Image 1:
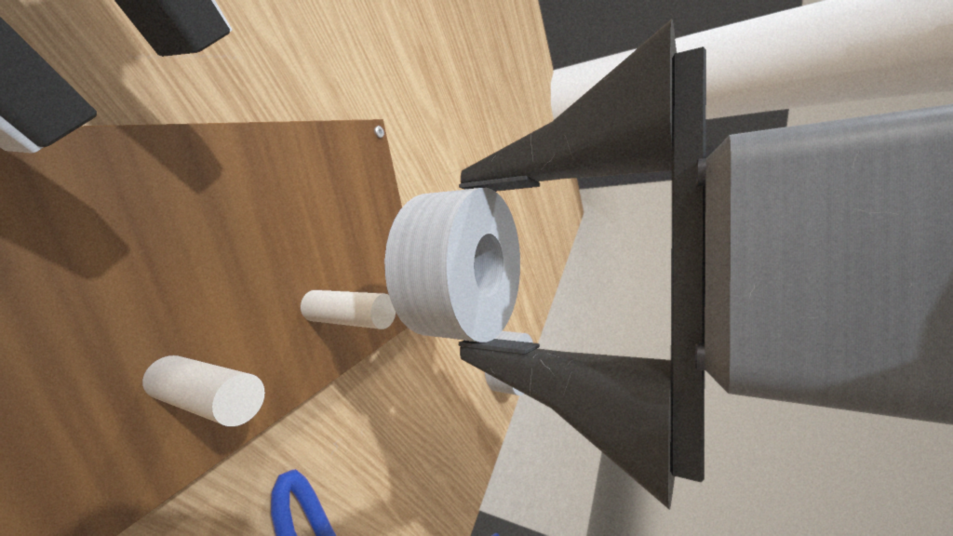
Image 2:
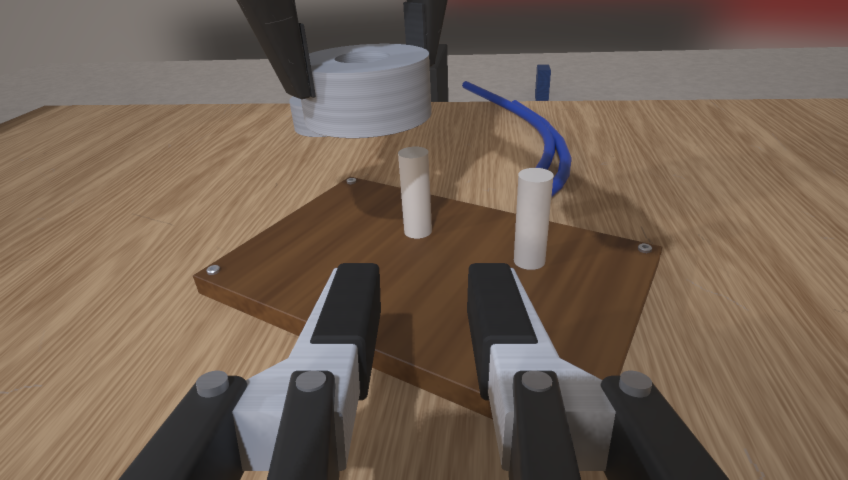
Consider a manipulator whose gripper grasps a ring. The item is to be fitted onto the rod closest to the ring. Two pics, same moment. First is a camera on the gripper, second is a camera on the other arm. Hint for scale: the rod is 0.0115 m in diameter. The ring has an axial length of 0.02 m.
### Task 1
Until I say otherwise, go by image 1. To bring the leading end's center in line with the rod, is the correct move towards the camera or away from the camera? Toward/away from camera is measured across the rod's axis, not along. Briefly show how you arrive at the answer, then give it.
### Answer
Image 1: leading end at (433, 264), rod at (383, 311)
Image 2: leading end at (368, 116), rod at (413, 152)
Let g be the gap along the axis, d the offset away from image 1's camera, and s the offset downward in image 1
s ≈ -15.5 mm
In image 1 it looks 13.5 mm out along the axis: 0.73 g + 0.69 d + 0.06 s = 13.5
In image 2 it looks 13.2 mm out along the axis: 0.93 g + 0.31 d + 0.21 s = 13.2
Solving: g = 16.6 mm, d = 3.4 mm
=> towards
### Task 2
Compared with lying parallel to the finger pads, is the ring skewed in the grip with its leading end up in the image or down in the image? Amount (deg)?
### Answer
0 degrees
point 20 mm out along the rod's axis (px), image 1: (433, 315)
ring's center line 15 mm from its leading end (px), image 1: (474, 265)
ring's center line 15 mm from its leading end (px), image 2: (363, 72)
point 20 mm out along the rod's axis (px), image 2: (409, 99)
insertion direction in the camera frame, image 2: [0.05, 0.85, 0.53]
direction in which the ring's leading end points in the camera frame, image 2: [0.05, 0.85, 0.52]
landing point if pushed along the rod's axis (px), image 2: (373, 160)
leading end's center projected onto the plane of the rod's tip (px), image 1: (393, 264)
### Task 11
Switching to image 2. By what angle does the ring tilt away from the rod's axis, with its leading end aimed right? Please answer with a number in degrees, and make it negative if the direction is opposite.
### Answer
0
